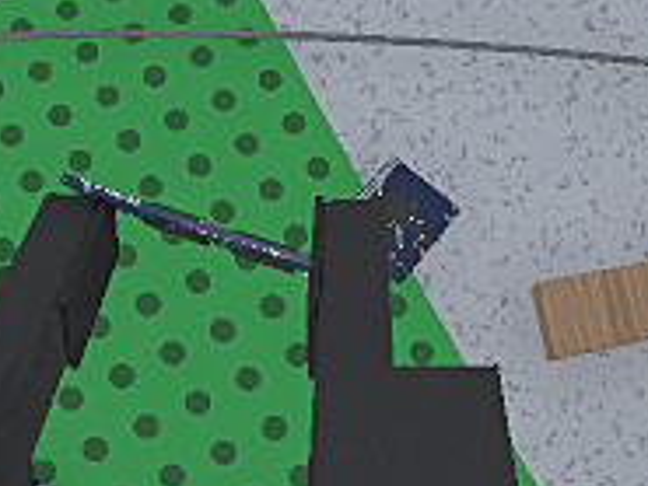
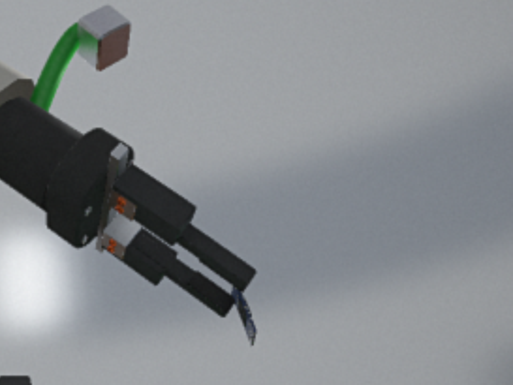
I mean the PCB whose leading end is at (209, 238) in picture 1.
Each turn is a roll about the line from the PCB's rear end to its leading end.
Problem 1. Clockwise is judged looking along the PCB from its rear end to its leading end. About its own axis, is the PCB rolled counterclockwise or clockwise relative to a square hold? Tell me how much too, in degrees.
17.2° clockwise
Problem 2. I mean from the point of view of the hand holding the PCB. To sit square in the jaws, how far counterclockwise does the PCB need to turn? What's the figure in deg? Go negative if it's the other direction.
17.2
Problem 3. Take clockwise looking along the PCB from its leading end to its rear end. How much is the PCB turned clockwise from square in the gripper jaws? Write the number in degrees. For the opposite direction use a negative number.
-17.2
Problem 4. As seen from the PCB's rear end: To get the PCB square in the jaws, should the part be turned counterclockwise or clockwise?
Counterclockwise
